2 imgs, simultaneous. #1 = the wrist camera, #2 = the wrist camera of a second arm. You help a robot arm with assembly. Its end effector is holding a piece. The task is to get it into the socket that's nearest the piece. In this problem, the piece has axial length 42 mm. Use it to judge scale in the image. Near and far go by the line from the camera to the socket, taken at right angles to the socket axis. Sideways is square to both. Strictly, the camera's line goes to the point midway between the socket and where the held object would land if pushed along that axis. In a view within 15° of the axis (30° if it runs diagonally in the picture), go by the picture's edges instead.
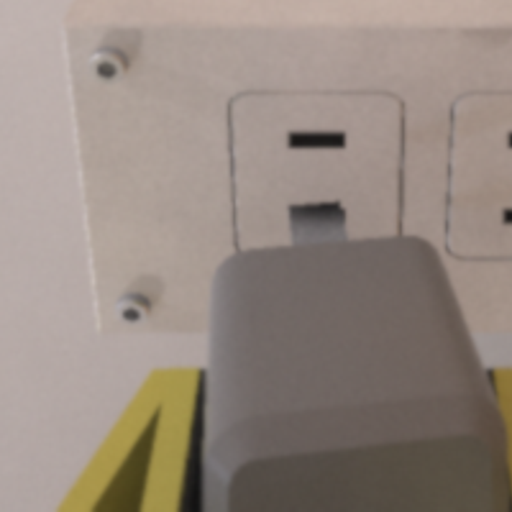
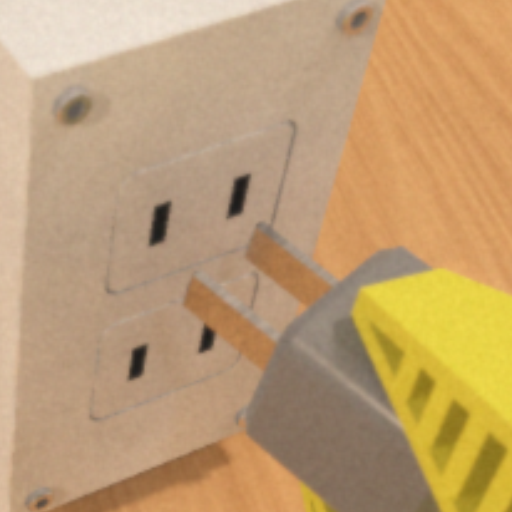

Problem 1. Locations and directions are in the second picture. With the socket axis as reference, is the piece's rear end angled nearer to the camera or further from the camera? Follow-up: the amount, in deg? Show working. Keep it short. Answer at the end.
If it were straight, the piece would be seen about 57° from end-on
It's seen about 73° from end-on
Its rear end leans 73 - 57 = 16° further from the camera, so its tip points nearer to the camera
Answer: 16° further
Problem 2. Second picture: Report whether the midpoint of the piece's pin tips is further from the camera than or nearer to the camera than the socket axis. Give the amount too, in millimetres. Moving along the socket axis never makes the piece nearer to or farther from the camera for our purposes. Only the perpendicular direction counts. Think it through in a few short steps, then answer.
The second picture: tip at [221, 261], socket at [199, 210]
The first picture: tip at [314, 258], socket at [317, 178]
Let g be the gap along the axis, d the offset away from the second picture's camera, and s the offset to the right in the second picture
s ≈ -2.3 mm
In the second picture it looks 7.0 mm out along the axis: 0.82 g + 0.58 d = 7.0
In the first picture it looks 8.8 mm out along the axis: 0.7 g - 0.44 d - 0.57 s = 8.8
Solving: g = 9.7 mm, d = -1.6 mm
Answer: 1.6 mm nearer
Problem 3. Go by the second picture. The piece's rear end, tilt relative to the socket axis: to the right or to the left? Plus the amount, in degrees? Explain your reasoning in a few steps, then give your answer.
Tip at [221, 261]
20 mm back along its center line: [339, 355]
If it were straight, that would be at [309, 363]
The difference has a component of 27.7 px to the right
At about 8.18 px/mm, that's 27.7 / 8.18 = 3.4 mm
Its rear end leans asin(3.4 / 20) = 10° that way, so its tip points to the left
Answer: 10° right
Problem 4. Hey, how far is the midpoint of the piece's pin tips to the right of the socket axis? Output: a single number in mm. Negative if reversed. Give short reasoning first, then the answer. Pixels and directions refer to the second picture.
Tip at [221, 261], socket at [199, 210]
Gap along the axis ≈ 9.8 mm
Pushed straight in, it lands at [181, 216]
Its miss has a component of 17.4 px to the left
Scale that way ≈ 7.5 px/mm
Offset = 17.4 / 7.5 = 2.3 mm
Answer: -2.3
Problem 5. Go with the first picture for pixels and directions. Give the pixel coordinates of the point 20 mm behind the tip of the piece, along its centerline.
[332, 373]
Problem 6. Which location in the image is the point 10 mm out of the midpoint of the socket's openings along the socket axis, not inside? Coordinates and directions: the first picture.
[314, 242]
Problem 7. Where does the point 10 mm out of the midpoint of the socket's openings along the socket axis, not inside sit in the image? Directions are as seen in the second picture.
[240, 256]
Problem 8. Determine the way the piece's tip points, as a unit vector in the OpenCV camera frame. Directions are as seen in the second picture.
[-0.68, -0.64, 0.36]
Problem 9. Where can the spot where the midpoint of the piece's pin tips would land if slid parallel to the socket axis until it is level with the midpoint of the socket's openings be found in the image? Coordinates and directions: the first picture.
[317, 196]
